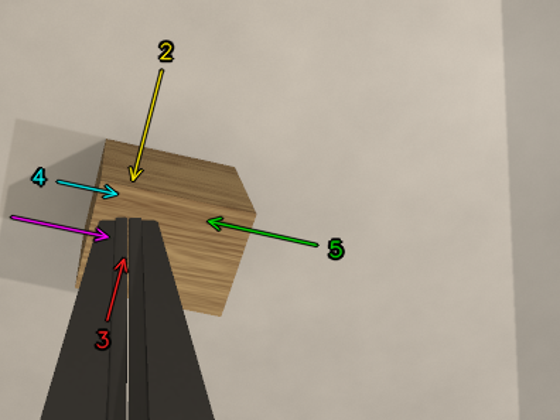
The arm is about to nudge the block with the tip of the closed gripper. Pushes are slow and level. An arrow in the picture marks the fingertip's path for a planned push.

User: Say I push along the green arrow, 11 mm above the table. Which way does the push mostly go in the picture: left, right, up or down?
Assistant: left

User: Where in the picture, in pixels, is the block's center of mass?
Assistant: [160, 223]

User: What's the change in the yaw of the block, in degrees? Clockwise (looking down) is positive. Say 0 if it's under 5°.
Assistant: 0
